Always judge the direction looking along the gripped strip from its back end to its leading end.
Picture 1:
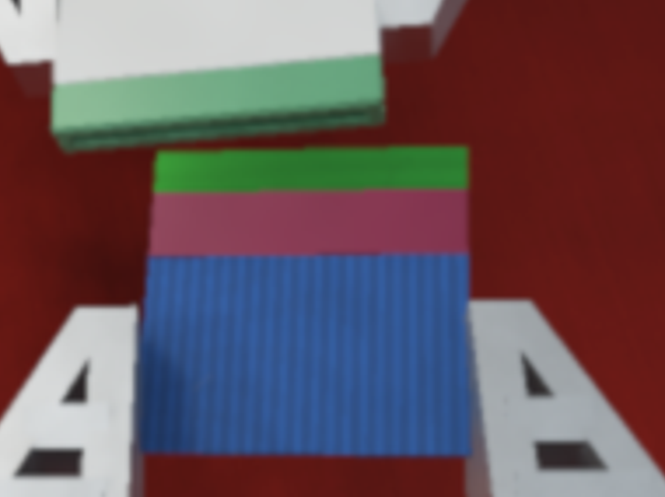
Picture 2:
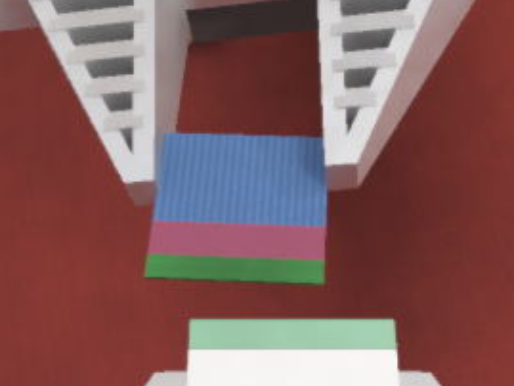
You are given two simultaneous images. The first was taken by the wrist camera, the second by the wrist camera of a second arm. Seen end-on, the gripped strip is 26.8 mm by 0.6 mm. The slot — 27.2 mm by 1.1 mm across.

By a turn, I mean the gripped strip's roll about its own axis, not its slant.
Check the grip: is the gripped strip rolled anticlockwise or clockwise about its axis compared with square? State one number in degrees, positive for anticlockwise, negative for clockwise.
6.2
